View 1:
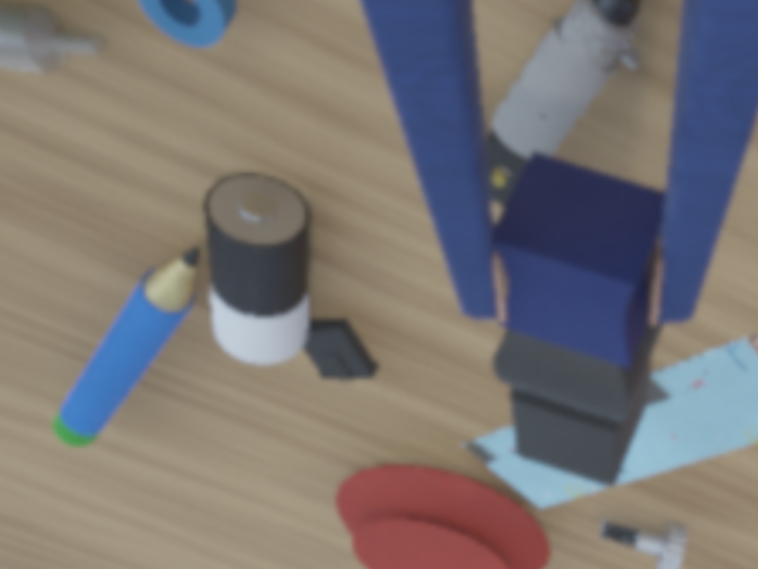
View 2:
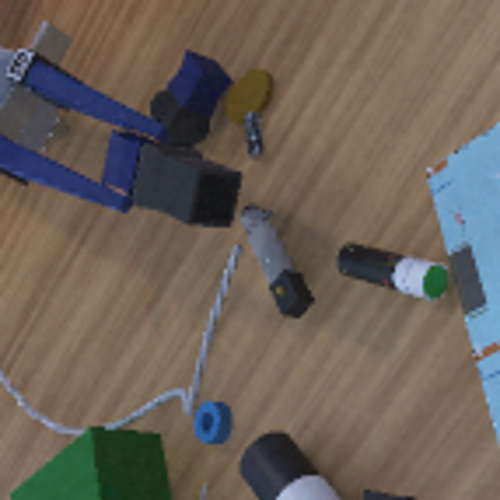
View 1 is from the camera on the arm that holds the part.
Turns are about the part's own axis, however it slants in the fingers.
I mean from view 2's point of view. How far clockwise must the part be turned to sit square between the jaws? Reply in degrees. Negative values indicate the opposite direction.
20
